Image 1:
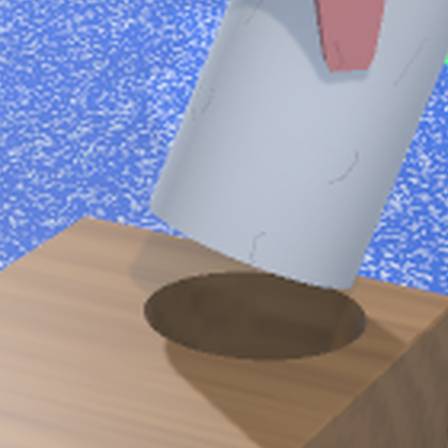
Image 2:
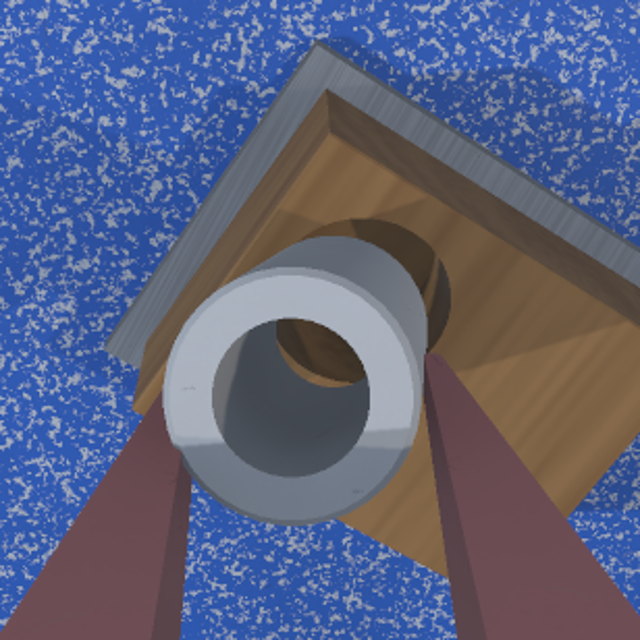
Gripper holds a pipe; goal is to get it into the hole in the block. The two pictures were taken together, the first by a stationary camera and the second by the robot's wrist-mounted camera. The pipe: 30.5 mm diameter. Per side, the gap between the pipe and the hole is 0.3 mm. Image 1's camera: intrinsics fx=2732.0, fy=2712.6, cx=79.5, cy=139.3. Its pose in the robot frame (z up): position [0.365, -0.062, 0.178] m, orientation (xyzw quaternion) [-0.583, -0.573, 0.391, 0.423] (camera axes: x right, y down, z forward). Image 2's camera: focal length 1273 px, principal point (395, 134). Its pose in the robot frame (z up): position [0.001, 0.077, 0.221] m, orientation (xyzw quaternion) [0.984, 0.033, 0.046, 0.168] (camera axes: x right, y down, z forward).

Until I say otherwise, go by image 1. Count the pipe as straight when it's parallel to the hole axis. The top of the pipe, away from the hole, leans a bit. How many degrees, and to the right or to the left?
19° to the right
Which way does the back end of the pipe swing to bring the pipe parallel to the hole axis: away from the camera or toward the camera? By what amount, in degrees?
11° toward
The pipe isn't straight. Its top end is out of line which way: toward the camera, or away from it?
away
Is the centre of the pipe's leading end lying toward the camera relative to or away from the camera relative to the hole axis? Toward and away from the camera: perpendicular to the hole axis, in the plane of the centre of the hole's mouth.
away
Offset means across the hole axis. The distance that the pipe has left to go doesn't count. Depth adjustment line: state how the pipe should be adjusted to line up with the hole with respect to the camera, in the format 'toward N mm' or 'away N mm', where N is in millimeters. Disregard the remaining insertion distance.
toward 4.6 mm
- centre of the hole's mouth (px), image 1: (255, 314)
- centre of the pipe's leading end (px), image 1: (250, 243)
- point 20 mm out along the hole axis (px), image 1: (262, 180)
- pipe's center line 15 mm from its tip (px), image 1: (290, 145)
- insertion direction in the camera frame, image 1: [-0.03, 0.94, 0.34]
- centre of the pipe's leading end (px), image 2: (333, 329)
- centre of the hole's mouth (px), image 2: (359, 302)
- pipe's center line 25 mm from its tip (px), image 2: (318, 354)
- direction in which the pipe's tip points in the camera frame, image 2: [0.04, 0.01, 1.00]
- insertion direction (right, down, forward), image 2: [-0.08, -0.33, 0.94]
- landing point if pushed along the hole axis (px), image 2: (331, 304)
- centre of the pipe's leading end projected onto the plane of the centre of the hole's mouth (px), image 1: (247, 301)
